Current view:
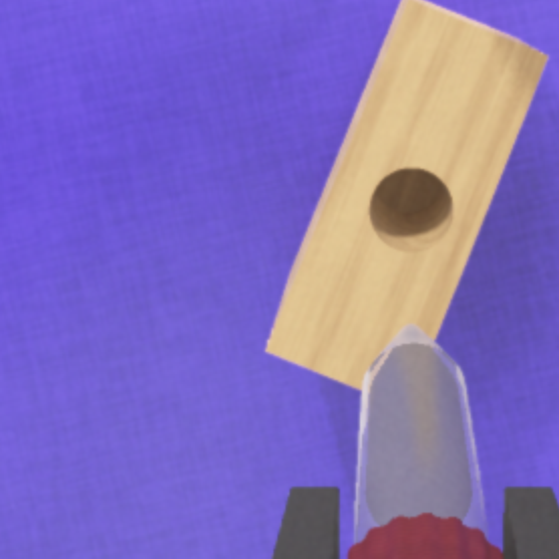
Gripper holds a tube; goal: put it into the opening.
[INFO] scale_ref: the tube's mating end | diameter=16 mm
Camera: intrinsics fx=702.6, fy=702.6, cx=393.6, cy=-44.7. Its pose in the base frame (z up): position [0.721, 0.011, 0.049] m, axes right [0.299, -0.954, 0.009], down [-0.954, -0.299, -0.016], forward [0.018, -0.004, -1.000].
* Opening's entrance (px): [411, 210]
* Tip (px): [411, 335]
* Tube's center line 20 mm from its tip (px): [415, 419]
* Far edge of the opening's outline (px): [414, 252]
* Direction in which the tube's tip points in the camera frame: [-0.01, -0.08, 1.00]
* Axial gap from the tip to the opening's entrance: 35.2 mm
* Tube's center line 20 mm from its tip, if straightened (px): [415, 407]
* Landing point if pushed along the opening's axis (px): [405, 252]
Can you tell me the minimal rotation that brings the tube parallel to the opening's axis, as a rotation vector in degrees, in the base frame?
[-1, 5, 0]
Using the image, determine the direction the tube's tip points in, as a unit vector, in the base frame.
[0.09, 0.03, -1.00]
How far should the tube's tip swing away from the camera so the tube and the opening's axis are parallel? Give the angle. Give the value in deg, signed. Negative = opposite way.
5
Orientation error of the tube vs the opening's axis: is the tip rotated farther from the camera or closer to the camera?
Closer
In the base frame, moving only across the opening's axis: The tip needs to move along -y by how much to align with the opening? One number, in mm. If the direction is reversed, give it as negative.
-1.6
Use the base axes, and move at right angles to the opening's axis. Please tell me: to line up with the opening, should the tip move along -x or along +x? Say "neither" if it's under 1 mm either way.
+x
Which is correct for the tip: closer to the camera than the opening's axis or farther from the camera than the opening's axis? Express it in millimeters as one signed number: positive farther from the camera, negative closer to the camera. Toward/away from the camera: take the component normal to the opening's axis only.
9.3
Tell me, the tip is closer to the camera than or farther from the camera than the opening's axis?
Farther
